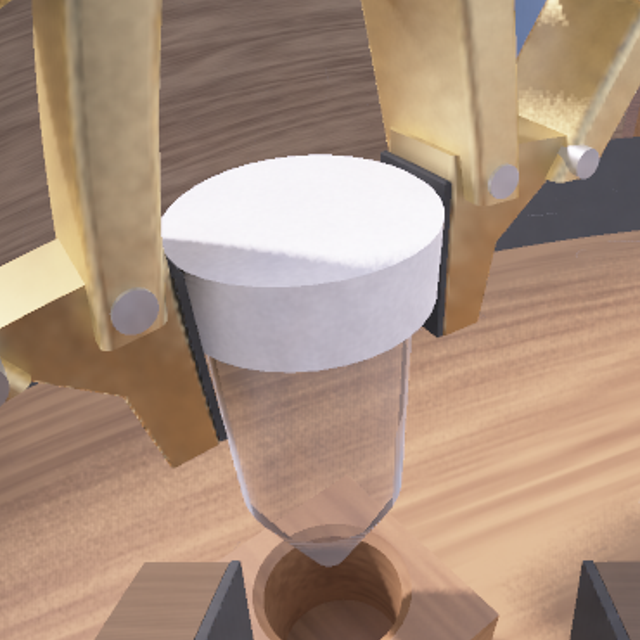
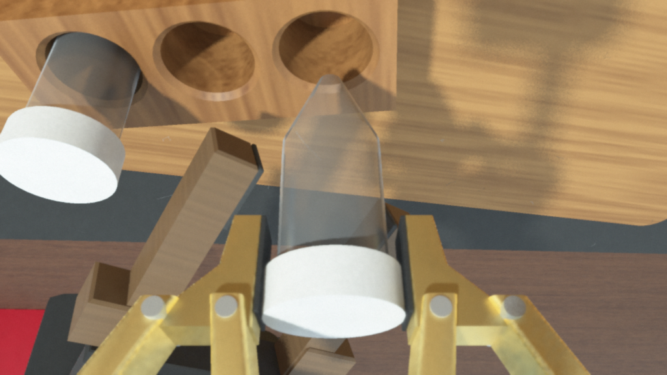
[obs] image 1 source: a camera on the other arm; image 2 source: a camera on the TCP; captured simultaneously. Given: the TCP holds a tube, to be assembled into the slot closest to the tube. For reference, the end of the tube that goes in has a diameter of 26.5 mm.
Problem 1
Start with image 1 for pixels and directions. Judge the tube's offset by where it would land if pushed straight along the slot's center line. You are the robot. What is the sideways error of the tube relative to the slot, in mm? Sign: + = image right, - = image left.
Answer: +1 mm

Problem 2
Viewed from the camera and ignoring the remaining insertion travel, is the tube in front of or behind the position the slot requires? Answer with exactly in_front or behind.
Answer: behind

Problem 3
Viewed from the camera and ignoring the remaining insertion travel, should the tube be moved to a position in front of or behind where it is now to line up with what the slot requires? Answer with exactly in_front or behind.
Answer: in_front

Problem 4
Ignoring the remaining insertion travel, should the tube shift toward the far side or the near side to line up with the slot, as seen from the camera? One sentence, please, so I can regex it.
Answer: It should shift toward the near side.
